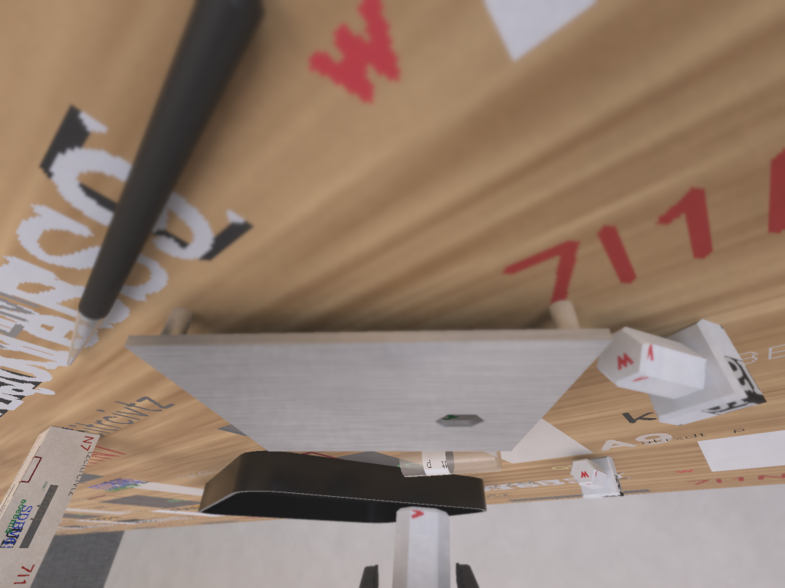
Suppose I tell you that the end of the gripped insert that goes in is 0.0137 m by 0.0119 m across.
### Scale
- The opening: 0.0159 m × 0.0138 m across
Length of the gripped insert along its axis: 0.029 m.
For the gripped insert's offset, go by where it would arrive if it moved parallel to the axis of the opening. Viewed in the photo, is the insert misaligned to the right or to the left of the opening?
Left

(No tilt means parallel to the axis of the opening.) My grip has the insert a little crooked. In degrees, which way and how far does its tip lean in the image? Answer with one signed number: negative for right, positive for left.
-4°

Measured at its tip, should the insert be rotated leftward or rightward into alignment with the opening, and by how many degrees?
Leftward, 4°

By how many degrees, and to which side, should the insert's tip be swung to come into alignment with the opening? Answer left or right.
4 degrees, left

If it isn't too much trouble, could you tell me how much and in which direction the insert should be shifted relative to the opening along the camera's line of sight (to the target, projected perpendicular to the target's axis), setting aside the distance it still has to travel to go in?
9 mm away from the camera

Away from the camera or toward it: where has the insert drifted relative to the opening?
Toward it
